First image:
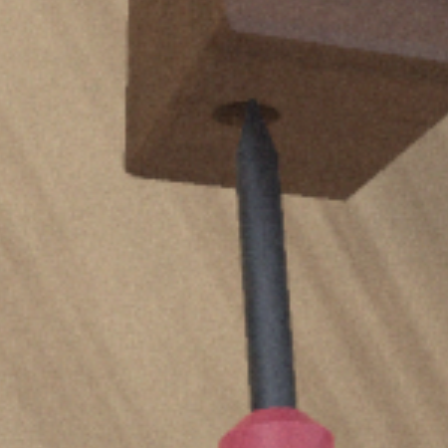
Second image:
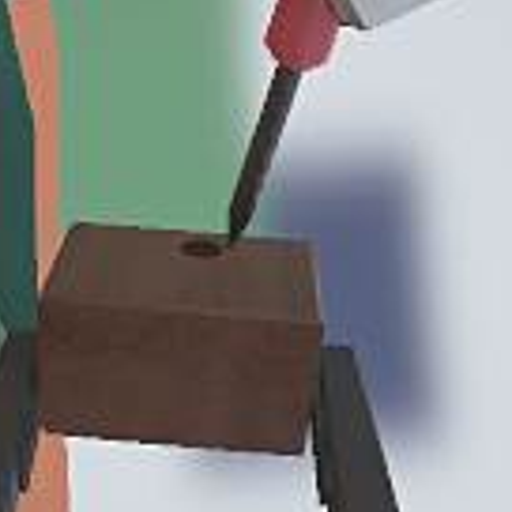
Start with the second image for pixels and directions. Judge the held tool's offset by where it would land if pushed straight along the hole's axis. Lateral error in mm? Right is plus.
4.3 mm

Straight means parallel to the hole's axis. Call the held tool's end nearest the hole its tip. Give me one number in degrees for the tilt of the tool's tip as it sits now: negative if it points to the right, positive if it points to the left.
+12°
